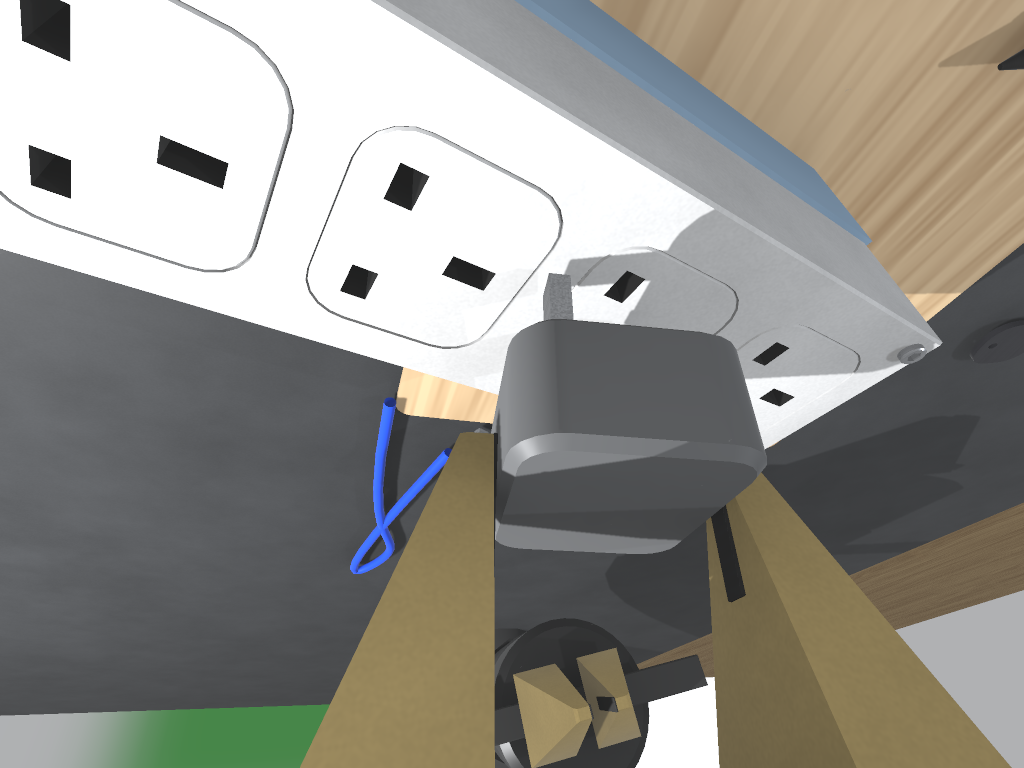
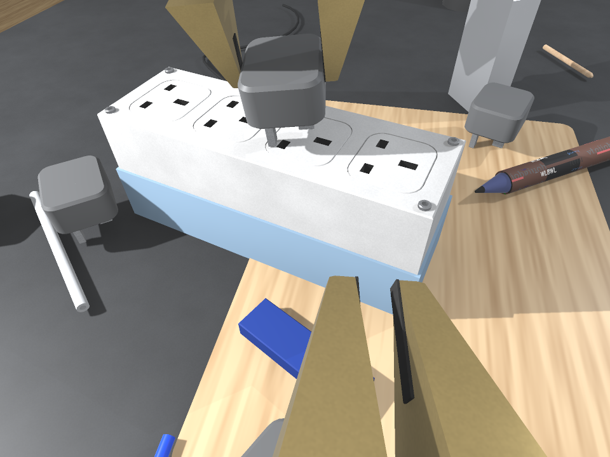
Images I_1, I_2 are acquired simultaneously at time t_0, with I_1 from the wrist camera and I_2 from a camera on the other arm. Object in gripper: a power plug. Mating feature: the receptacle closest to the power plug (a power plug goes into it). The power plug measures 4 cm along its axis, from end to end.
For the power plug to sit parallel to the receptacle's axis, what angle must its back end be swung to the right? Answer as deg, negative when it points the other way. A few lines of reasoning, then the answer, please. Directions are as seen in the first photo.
Leading end at [591, 326]
30 mm back along its center line: [603, 459]
If it were straight, that would be at [622, 452]
The difference has a component of 20.0 px to the left
At about 5.85 px/mm, that's 20.0 / 5.85 = 3.4 mm
Its back end leans asin(3.4 / 30) = 7° that way, so its leading end points to the right
=> 7

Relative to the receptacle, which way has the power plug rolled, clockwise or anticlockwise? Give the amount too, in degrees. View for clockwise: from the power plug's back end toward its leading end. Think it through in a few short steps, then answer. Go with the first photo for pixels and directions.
Across its leading end, its midline runs from [536, 321] to [645, 331]
Matched to the receptacle, that would run from [545, 306] to [633, 344]
So it's rolled about 24° anticlockwise
=> Anticlockwise, 24°

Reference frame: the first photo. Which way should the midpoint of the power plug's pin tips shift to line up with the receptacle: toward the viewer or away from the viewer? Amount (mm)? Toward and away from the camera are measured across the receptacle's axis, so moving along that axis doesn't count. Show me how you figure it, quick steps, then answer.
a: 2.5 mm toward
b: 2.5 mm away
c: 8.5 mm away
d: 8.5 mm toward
The first photo: leading end at [591, 326], receptacle at [624, 336]
The second photo: leading end at [292, 128], receptacle at [309, 137]
Let g be the gap along the axis, d the offset away from the first photo's camera, and s the offset to the right in the first photo
s ≈ -6.1 mm
In the first photo it looks -3.9 mm out along the axis: 0.76 g + 0.65 d + 0.02 s = -3.9
In the second photo it looks 5.0 mm out along the axis: 0.82 g - 0.52 d + 0.22 s = 5.0
Solving: g = 2.3 mm, d = -8.5 mm
=> c

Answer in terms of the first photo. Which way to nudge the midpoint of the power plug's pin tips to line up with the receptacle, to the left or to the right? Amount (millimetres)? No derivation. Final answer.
Right, 6.1 mm

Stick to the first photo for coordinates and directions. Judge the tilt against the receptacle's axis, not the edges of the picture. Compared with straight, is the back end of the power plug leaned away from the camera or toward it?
Away from the camera

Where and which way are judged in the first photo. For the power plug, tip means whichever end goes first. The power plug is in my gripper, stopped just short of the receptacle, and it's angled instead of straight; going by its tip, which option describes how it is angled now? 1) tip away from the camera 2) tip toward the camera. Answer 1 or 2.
2
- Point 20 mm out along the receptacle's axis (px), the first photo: [646, 411]
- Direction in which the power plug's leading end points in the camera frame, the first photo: [0.01, -0.82, 0.57]
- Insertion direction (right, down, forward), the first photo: [-0.09, -0.78, 0.62]
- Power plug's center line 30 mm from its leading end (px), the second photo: [284, 77]
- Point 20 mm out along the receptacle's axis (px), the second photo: [309, 103]
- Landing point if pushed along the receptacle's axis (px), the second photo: [292, 132]
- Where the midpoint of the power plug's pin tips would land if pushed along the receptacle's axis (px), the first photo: [589, 318]

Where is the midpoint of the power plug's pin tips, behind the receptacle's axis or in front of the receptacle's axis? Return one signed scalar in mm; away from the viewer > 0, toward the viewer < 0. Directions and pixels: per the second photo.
5.7

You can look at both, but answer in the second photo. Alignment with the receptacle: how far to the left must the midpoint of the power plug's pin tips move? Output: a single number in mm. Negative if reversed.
-8.8

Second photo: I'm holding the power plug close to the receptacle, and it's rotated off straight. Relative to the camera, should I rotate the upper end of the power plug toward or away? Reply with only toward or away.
away

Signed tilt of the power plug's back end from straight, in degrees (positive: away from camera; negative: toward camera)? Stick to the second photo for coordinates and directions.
-4°
